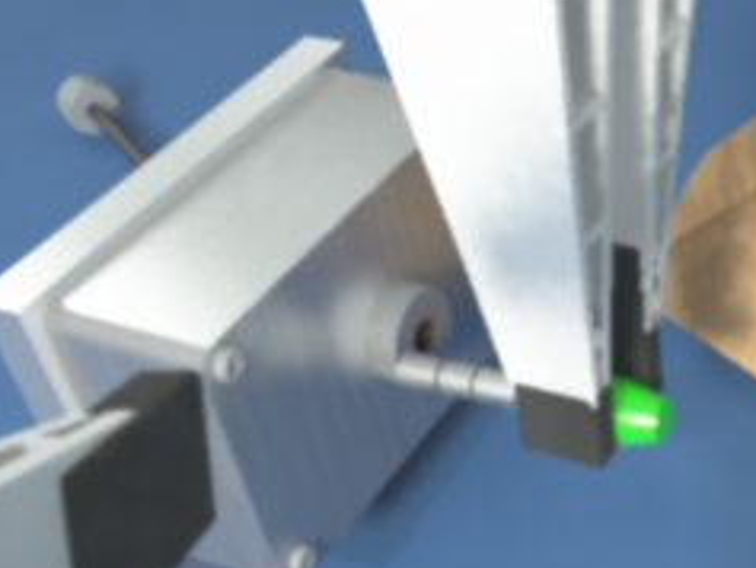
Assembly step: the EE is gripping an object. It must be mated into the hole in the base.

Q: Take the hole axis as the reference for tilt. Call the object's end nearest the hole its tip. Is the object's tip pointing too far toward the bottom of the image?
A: Yes

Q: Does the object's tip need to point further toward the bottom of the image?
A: No

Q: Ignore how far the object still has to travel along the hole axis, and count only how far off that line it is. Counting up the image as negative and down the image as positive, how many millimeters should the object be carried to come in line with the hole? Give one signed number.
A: -6.8 mm

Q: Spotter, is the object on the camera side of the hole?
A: Yes

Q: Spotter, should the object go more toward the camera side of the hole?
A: No

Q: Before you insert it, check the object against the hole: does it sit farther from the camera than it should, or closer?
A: Closer
